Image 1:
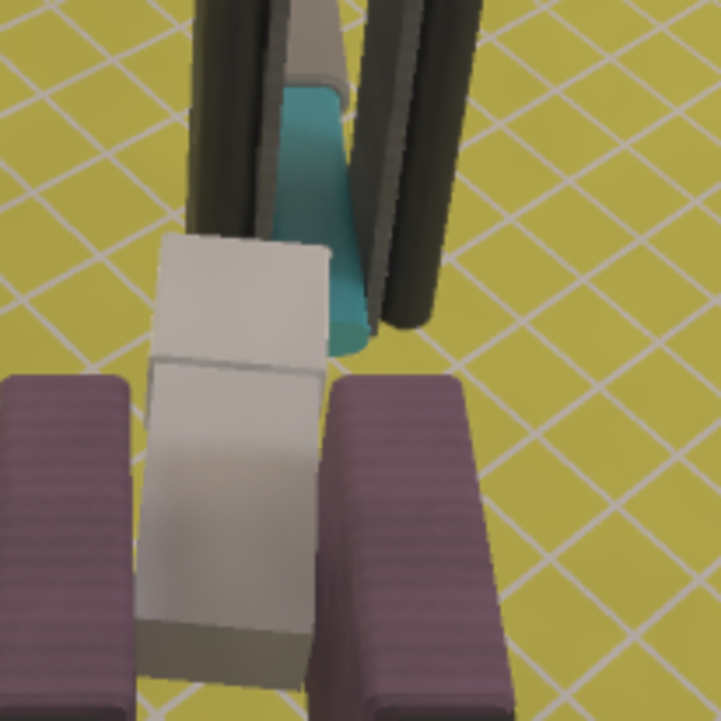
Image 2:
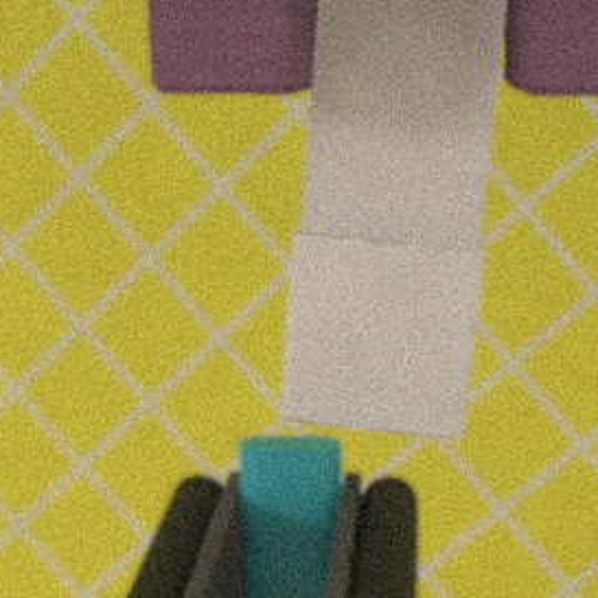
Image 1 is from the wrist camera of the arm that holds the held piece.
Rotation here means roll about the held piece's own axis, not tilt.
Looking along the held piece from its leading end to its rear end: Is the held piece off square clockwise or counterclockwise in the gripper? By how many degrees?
counterclockwise, 2 degrees
